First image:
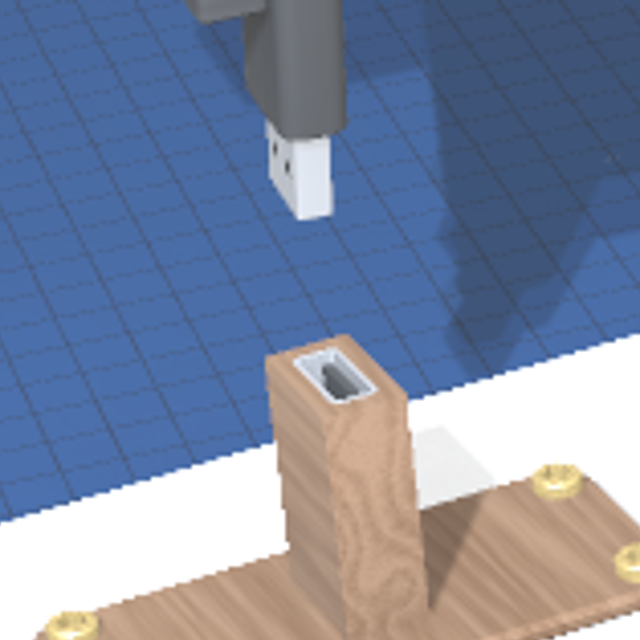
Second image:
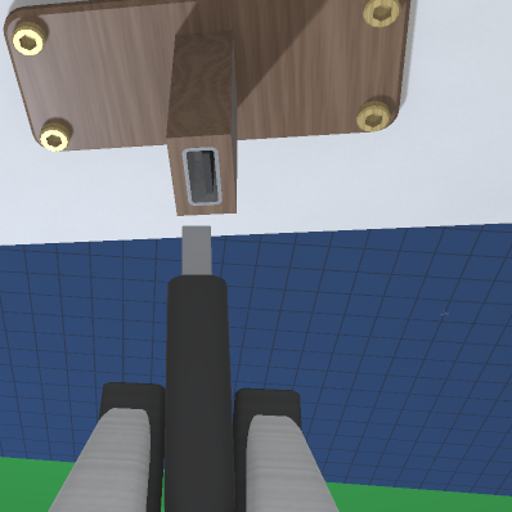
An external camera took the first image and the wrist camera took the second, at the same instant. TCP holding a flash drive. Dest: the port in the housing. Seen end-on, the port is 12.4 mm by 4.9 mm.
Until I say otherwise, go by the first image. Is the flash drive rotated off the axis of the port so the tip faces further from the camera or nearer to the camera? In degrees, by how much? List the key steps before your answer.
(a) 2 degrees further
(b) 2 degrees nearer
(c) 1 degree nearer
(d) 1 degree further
If it were straight, the flash drive would be seen about 64° from end-on
It's seen about 62° from end-on
Its back end leans 64 - 62 = 2° nearer to the camera, so its tip points further from the camera
Answer: a
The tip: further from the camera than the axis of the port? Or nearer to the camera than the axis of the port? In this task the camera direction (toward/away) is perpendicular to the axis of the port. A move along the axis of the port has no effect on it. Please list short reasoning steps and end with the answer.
The first image: tip at [301, 196], port at [334, 375]
The second image: tip at [195, 249], port at [202, 177]
Let g be the gap along the axis, d the offset away from the first image's camera, and s the offset to the right in the first image
s ≈ -1.7 mm
In the first image it looks 22.1 mm out along the axis: 0.88 g + 0.47 d = 22.1
In the second image it looks 11.6 mm out along the axis: 0.66 g - 0.73 d + 0.18 s = 11.6
Solving: g = 22.8 mm, d = 4.3 mm
Answer: further
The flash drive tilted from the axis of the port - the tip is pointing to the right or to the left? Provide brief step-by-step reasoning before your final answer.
Tip at [301, 196]
20 mm back along its center line: [293, 48]
If it were straight, that would be at [284, 46]
The difference has a component of 9.2 px to the right
At about 8.3 px/mm, that's 9.2 / 8.3 = 1.1 mm
Its back end leans asin(1.1 / 20) = 3° that way, so its tip points to the left
Answer: left
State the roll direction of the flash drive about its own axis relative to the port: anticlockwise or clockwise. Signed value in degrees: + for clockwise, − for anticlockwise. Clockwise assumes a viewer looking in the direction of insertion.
6
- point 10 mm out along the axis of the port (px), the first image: [326, 304]
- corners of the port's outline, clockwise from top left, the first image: [297, 361], [333, 350], [373, 390], [336, 401]
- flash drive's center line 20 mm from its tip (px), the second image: [196, 351]
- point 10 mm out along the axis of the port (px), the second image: [200, 215]
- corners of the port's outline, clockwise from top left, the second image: [185, 151], [213, 149], [218, 201], [192, 202]
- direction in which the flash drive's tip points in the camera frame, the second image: [0.04, -0.80, 0.60]
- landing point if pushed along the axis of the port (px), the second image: [200, 157]
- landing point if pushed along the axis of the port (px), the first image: [319, 361]
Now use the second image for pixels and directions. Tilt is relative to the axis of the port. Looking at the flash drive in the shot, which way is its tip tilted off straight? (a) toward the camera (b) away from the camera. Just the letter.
a
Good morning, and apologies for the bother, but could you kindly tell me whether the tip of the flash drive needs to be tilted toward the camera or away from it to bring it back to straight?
Away
